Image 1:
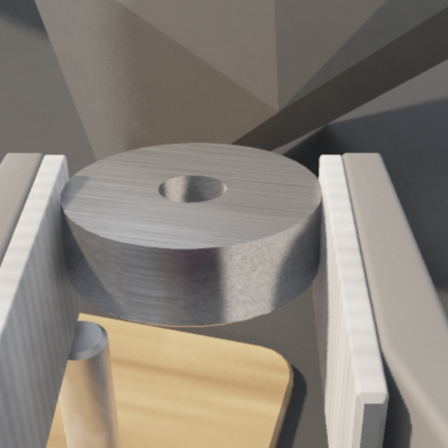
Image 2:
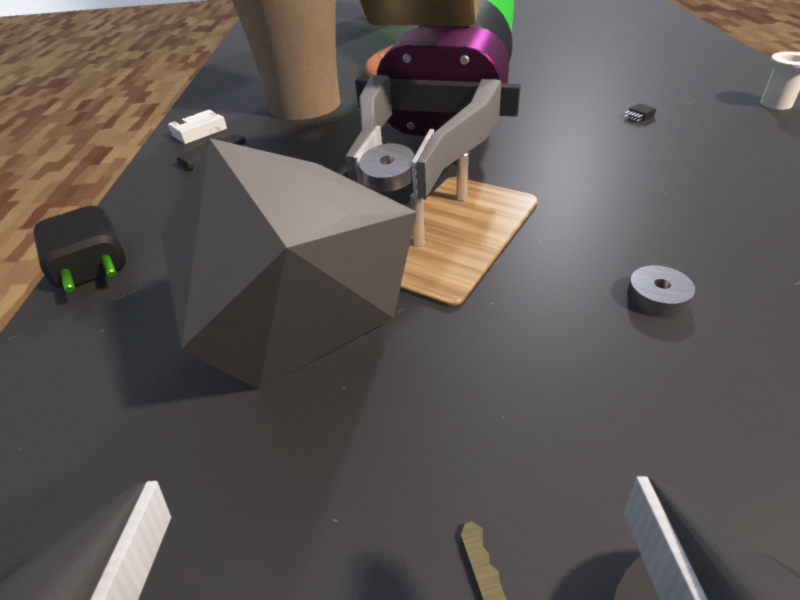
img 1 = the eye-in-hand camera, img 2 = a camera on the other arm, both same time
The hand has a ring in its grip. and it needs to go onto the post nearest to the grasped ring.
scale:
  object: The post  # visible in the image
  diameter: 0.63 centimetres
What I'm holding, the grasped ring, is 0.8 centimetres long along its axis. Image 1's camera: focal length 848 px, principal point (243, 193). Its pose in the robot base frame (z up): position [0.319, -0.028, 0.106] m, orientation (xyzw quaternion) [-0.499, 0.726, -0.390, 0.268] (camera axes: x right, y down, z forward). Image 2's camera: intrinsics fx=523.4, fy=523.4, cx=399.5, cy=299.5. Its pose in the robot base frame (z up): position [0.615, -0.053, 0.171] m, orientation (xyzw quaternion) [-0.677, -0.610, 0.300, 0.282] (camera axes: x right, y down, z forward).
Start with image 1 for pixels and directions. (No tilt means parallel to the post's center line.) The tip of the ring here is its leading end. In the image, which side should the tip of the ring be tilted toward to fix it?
Right

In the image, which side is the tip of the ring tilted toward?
Left

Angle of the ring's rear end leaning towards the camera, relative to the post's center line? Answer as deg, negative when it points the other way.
-9.4

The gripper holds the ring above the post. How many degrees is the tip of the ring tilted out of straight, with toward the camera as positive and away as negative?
+9.4°
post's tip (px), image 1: (78, 336)
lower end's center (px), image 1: (194, 260)
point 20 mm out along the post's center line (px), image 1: (56, 184)
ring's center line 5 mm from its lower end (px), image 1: (193, 217)
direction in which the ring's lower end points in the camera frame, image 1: [0.00, 0.91, 0.41]
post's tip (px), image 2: (416, 194)
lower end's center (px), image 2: (389, 174)
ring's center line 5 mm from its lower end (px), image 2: (387, 165)
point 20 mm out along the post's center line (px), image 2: (414, 156)
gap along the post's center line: 10.2 mm
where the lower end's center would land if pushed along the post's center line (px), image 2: (390, 193)
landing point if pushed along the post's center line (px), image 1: (197, 332)

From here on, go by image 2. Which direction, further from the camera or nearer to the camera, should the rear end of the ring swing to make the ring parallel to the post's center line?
further

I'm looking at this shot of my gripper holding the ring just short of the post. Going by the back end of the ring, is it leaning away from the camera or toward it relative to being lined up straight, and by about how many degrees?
Toward the camera, 9.1°
